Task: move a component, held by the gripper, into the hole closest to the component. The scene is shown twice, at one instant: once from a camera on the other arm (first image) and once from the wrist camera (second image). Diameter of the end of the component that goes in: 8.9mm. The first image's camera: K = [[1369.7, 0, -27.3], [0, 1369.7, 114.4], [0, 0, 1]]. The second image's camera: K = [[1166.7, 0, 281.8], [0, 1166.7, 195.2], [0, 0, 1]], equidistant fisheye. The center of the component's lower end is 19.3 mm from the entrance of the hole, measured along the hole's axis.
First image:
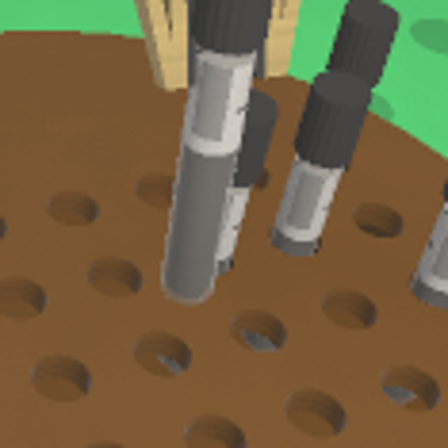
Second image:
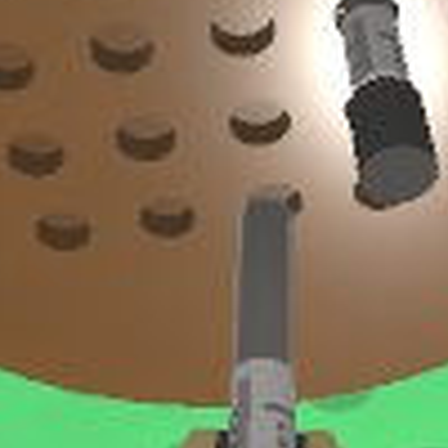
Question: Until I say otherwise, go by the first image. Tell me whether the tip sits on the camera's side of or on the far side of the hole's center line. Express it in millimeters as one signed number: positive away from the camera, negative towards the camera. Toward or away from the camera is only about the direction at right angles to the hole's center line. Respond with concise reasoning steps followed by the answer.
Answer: The first image: tip at [186, 287], hole at [162, 353]
The second image: tip at [266, 211], hole at [259, 122]
Let g be the gap along the axis, d the offset away from the first image's camera, and s the offset to the right in the first image
s ≈ 1.1 mm
In the first image it looks 11.9 mm out along the axis: 0.69 g + 0.73 d = 11.9
In the second image it looks 14.3 mm out along the axis: 0.66 g - 0.63 d + 0.42 s = 14.3
Solving: g = 19.2 mm, d = -1.8 mm
Final answer: -1.8

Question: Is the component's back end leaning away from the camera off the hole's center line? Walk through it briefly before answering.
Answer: Tip at [186, 287]
50 mm back along its center line: [225, 49]
If it were straight, that would be at [248, 48]
The difference has a component of 6.0 px towards the camera
At about 3.8 px/mm, that's 6.0 / 3.8 = 1.6 mm
Its back end leans asin(1.6 / 50) = 2° that way, so its tip points away from the camera
Final answer: No

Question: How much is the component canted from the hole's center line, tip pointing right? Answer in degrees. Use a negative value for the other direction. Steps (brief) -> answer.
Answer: Tip at [186, 287]
50 mm back along its center line: [225, 49]
If it were straight, that would be at [248, 48]
The difference has a component of 22.1 px left
At about 6.92 px/mm, that's 22.1 / 6.92 = 3.2 mm
Its back end leans asin(3.2 / 50) = 4° that way, so its tip points right
Final answer: 4
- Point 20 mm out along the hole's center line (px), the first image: [182, 275]
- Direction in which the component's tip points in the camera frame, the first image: [-0.02, 0.78, 0.63]
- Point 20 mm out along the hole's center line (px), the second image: [266, 205]
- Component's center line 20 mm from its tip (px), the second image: [264, 305]
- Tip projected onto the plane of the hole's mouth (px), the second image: [259, 132]
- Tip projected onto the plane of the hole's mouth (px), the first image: [166, 363]
